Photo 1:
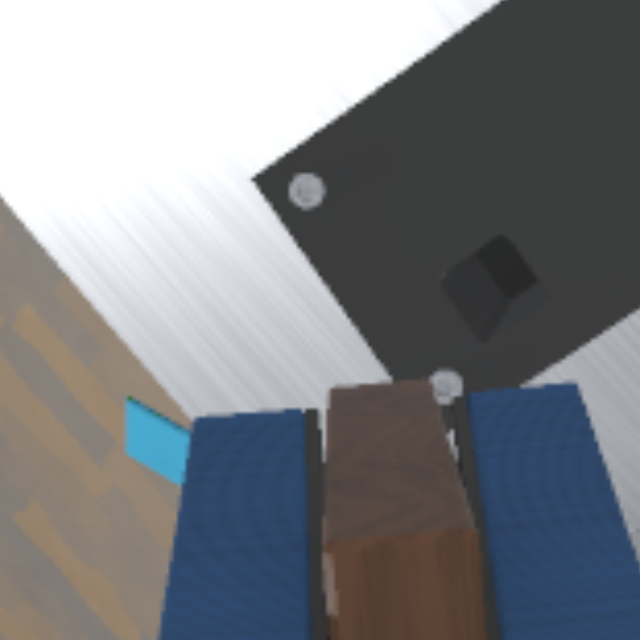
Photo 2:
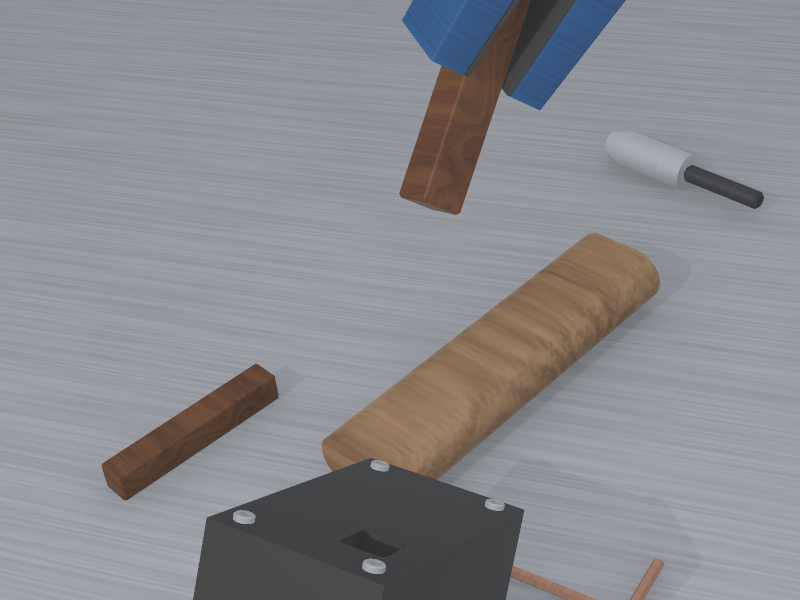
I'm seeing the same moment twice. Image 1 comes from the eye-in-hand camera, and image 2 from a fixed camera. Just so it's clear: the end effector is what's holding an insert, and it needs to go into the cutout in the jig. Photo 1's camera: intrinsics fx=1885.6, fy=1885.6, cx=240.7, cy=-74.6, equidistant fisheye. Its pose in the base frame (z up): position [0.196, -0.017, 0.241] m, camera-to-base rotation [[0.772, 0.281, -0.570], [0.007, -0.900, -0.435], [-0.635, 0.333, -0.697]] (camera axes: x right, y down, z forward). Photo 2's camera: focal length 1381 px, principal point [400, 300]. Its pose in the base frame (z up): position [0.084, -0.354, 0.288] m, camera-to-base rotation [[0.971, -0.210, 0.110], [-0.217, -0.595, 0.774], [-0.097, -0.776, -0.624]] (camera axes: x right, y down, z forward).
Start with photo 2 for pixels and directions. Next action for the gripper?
Swing the insert's tail end 8° left and 11° closer to the camera, pivoting on its tip. Turn it 30° counterclockwise, as seen from its tail end. Move the insert 2 mm right and 1 mm closer to the camera. Then slide it straight in.
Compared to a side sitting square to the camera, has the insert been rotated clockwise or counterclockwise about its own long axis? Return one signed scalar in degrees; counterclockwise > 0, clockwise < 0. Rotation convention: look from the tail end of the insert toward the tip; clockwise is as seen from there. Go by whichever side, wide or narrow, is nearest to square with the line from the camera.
+35
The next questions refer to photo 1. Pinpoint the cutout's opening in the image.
[494, 289]
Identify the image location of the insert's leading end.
[384, 432]
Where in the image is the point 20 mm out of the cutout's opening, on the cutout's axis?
[472, 325]
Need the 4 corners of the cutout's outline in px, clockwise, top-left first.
[434, 278], [504, 231], [553, 301], [483, 347]
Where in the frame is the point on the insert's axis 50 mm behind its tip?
[401, 575]
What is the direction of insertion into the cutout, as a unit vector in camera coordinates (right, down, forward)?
[0.26, -0.02, 0.97]
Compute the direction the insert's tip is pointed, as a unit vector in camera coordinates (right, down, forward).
[0.05, 0.08, 1.00]
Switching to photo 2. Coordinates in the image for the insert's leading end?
[428, 206]
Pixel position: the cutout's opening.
[373, 543]
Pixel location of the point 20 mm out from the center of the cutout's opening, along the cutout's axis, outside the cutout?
[391, 451]
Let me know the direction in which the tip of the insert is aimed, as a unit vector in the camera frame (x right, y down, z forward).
[-0.31, 0.95, -0.01]
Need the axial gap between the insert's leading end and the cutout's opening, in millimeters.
71 mm
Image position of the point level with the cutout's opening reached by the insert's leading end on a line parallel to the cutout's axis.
[365, 540]
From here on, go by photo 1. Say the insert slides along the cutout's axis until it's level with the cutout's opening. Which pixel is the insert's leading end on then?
[485, 277]
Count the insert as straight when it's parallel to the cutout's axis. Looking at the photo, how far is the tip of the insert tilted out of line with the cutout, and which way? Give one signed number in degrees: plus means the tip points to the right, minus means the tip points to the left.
-12°
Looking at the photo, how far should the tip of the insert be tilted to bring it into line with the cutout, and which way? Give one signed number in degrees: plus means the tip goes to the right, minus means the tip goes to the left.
12°
